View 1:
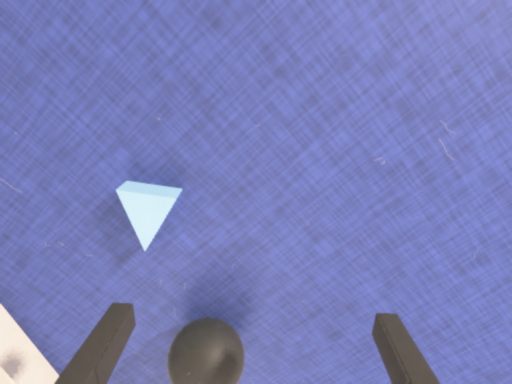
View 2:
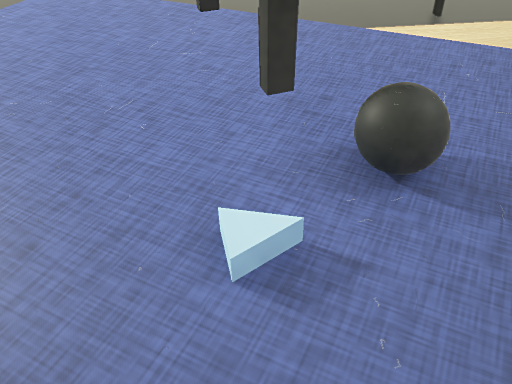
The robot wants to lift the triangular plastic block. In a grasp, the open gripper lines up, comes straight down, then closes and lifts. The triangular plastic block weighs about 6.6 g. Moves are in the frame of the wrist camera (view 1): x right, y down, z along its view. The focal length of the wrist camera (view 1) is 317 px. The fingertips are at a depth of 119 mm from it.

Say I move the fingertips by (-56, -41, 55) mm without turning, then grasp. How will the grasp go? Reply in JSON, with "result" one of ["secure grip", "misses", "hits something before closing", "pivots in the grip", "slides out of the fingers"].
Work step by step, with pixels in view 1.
Open fingertips: (71, 202) and (234, 208)
Their height above the table: 4 mm
Way in: clear.
The fingers overlap it by 10 mm from their tips.
Width at the pads: 25 mm
Once gripped, the pads press on it about 25° from head-on.
Weight: about 6.6 g
Center of mass: (150, 208), 1 mm horizontally from the middle of where it's gripped
The pads can hold that.
Answer: {"result": "secure grip"}

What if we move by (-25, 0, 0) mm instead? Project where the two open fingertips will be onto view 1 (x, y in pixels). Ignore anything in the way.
(69, 314) and (307, 323)
